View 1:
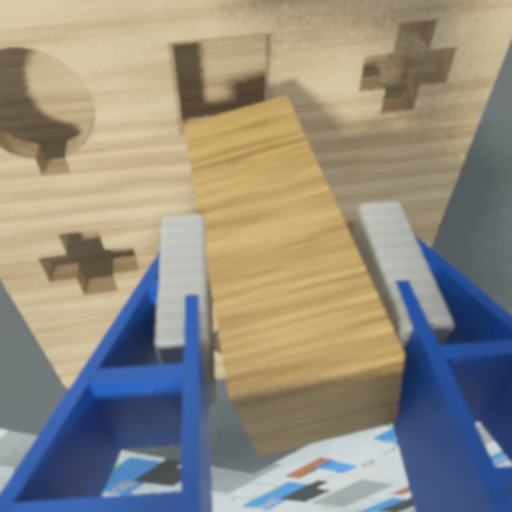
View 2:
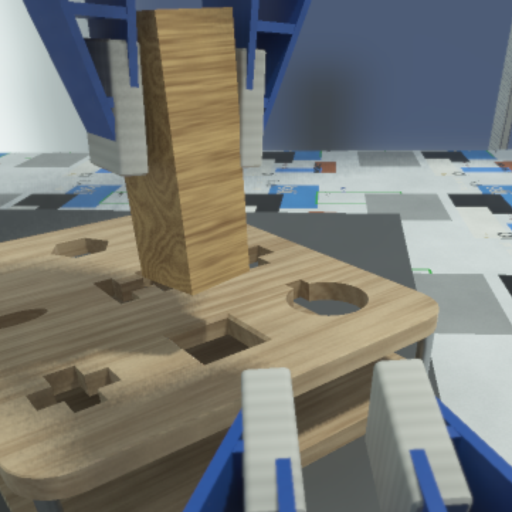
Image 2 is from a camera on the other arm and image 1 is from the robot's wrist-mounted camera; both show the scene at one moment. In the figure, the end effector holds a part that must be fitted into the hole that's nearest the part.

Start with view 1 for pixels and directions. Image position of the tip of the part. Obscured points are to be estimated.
(245, 153)
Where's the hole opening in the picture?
(224, 88)
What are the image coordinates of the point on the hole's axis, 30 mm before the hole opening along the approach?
(247, 170)
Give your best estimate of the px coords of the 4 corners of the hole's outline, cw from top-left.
(172, 46), (271, 37), (269, 124), (183, 134)
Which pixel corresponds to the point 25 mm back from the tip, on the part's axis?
(270, 237)
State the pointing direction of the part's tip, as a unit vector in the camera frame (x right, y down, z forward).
[-0.16, -0.74, 0.66]
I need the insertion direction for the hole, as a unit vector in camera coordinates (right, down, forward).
[-0.15, -0.73, 0.66]
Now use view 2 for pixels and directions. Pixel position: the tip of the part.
(196, 273)
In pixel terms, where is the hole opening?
(216, 337)
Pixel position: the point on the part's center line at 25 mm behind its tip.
(183, 174)
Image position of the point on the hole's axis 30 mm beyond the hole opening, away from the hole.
(206, 230)
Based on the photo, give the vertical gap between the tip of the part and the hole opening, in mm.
18 mm
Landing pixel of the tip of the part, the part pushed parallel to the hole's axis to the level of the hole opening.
(202, 332)
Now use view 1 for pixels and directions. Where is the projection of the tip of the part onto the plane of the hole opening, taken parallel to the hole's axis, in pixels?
(232, 108)
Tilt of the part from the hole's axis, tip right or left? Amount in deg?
Left, 0.7 degrees
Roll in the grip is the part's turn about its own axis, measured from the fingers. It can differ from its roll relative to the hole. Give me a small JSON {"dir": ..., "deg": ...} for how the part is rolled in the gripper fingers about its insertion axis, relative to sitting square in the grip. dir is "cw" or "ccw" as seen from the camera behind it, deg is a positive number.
{"dir": "ccw", "deg": 10.4}
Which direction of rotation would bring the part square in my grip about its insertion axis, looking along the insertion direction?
Clockwise
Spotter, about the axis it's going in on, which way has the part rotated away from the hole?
Counterclockwise
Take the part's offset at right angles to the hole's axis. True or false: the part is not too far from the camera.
False
